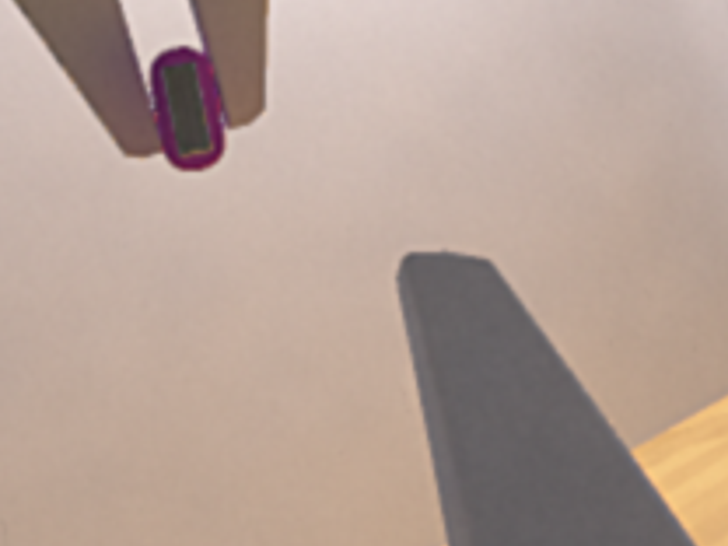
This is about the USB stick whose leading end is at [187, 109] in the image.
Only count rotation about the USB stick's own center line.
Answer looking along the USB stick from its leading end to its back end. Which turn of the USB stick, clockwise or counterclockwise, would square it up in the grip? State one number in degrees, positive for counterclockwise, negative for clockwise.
+6.4

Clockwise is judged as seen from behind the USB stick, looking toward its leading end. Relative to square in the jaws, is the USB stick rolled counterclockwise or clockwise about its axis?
counterclockwise
